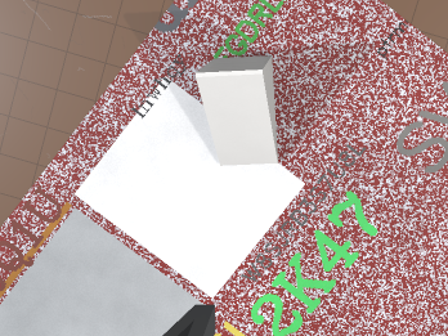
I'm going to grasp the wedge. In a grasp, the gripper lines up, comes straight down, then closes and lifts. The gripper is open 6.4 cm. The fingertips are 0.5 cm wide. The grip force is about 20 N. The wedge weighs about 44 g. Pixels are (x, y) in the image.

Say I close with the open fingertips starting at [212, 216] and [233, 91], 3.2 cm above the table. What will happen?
A finger hits the wedge on the way in.
